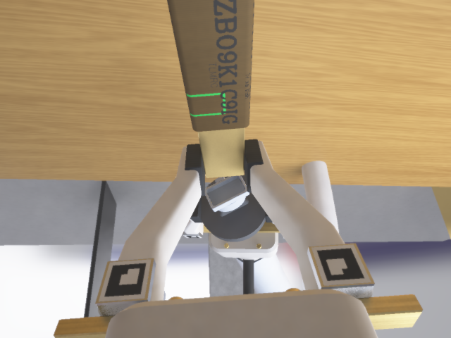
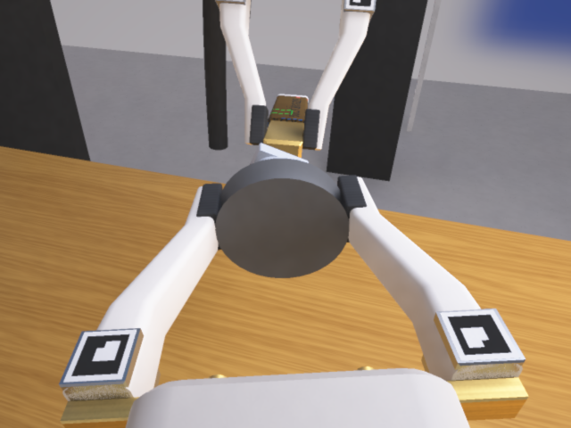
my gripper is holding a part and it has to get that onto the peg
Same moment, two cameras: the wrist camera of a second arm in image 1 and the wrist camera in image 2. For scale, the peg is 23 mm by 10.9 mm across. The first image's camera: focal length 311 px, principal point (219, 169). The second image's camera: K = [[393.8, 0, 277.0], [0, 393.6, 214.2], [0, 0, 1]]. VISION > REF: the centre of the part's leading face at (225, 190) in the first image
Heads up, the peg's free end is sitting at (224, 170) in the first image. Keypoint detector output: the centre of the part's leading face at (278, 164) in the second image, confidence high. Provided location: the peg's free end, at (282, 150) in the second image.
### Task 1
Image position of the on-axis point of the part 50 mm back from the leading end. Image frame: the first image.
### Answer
(233, 207)
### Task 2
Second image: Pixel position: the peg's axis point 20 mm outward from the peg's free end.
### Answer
(279, 161)
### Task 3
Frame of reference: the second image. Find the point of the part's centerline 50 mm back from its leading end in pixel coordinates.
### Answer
(282, 223)
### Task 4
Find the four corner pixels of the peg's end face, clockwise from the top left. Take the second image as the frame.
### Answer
(264, 141), (300, 144), (299, 159), (263, 156)
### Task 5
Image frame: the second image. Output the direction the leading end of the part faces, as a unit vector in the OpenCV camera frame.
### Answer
[-0.03, -0.61, 0.79]
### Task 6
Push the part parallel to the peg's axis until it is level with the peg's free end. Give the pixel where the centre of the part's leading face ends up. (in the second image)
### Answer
(281, 149)
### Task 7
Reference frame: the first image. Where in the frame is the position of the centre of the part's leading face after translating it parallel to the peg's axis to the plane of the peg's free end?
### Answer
(224, 171)
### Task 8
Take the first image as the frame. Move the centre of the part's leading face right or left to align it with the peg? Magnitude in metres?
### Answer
Right, 0.0002 m
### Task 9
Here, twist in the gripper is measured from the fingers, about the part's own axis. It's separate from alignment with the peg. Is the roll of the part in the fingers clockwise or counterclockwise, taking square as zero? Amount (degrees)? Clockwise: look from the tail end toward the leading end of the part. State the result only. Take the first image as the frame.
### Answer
Clockwise, 27°
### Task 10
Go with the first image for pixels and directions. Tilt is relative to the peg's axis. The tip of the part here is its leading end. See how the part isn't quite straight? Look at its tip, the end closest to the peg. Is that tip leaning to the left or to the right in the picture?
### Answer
Left
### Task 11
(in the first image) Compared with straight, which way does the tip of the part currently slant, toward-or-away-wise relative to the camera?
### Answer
Toward the camera
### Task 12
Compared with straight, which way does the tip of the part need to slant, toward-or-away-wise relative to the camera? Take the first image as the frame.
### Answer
Away from the camera
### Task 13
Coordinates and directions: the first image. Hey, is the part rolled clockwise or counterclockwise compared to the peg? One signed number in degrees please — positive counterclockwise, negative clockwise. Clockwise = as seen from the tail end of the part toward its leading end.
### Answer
-21
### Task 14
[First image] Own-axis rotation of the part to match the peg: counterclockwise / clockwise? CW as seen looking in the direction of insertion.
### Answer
Counterclockwise
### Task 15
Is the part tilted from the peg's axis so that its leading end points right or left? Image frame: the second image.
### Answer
Left
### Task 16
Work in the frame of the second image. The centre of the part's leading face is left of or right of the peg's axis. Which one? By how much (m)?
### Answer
Left, 0.0003 m
